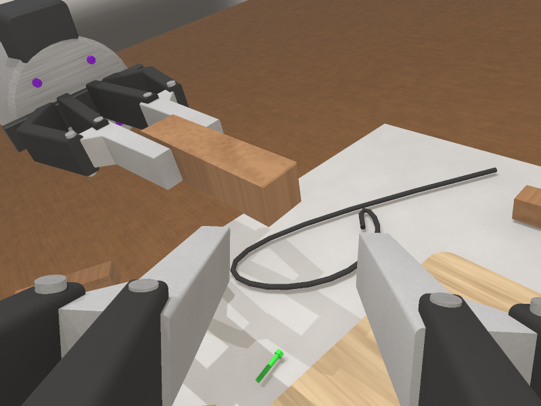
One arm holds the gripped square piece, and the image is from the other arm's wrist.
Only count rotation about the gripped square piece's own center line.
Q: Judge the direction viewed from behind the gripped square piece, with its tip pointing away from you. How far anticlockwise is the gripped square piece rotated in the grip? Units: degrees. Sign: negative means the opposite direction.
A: 2
